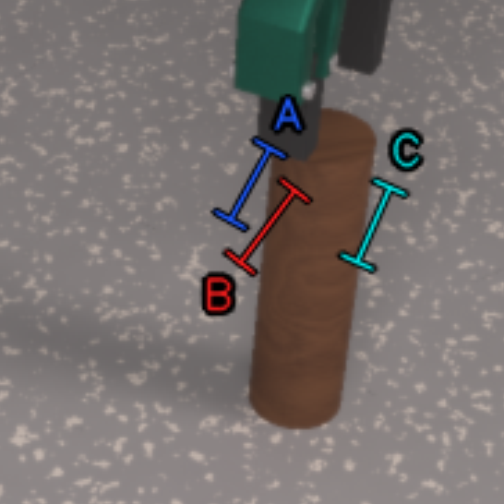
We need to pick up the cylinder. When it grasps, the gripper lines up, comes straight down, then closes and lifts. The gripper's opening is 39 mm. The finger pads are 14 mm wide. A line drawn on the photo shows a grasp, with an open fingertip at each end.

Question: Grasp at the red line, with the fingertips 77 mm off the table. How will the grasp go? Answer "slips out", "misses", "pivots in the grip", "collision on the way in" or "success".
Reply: collision on the way in
